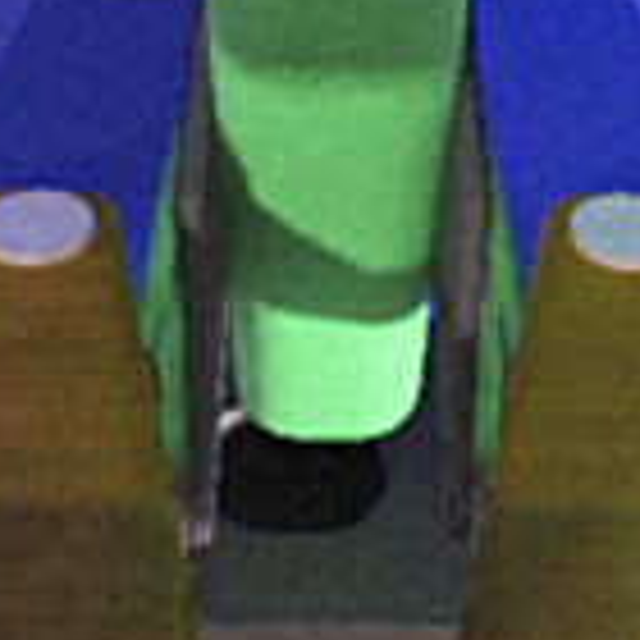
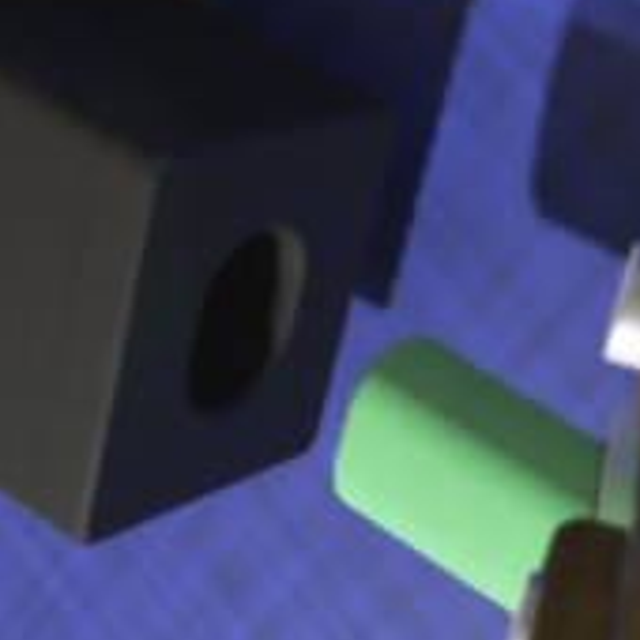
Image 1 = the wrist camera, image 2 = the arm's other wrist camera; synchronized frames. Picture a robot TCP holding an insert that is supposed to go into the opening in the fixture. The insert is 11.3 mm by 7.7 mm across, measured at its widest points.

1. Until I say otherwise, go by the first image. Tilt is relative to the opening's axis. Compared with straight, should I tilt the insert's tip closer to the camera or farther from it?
Closer to the camera.
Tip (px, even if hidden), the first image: (327, 381)
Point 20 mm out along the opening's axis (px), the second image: (521, 487)
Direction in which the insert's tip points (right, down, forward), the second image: [-0.81, -0.49, 0.32]
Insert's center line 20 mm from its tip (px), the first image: (330, 246)
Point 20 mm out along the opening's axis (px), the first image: (291, 338)
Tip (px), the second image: (378, 413)
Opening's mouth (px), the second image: (246, 324)
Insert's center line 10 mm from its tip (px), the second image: (510, 497)
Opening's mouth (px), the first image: (294, 467)
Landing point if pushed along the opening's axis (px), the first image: (326, 434)
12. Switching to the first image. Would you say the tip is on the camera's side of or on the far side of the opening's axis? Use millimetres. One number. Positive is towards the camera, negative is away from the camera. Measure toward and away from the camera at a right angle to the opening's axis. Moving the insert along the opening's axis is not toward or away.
-2.2
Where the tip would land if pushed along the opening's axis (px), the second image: (264, 345)
